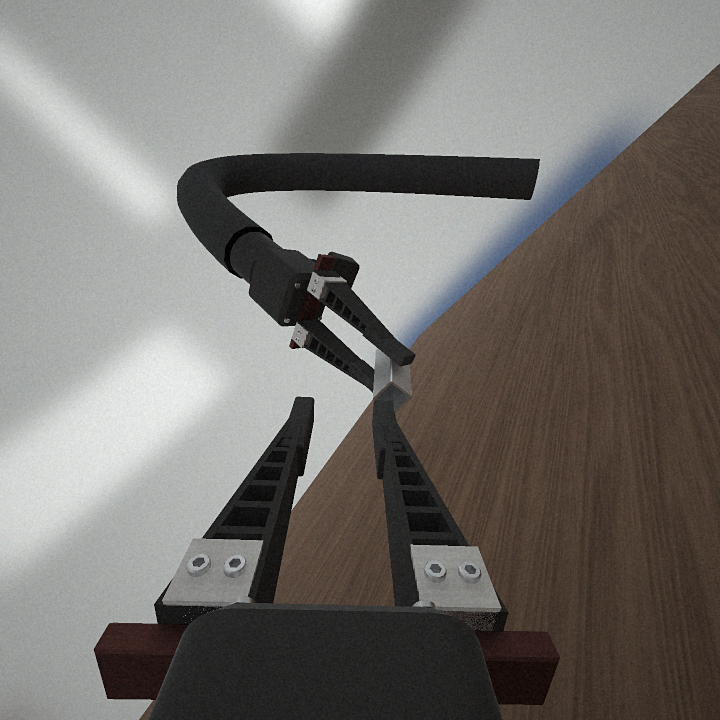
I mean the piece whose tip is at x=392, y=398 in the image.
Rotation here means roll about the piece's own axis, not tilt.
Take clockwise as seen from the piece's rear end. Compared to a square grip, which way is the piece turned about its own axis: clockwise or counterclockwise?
counterclockwise
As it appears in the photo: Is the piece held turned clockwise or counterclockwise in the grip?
clockwise
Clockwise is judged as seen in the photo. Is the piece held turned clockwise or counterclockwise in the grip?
clockwise
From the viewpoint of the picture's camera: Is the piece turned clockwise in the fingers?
yes
